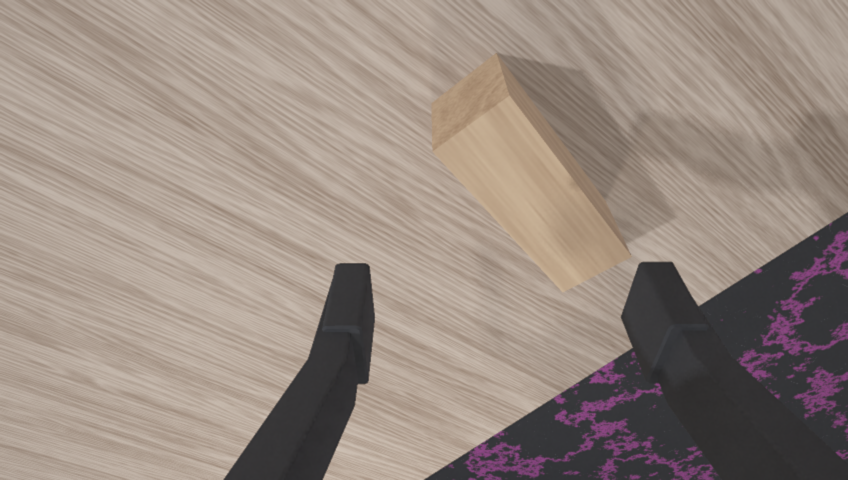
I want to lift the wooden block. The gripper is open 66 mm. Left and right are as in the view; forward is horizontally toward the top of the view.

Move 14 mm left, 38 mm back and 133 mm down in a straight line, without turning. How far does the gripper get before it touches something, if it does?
About 102 mm
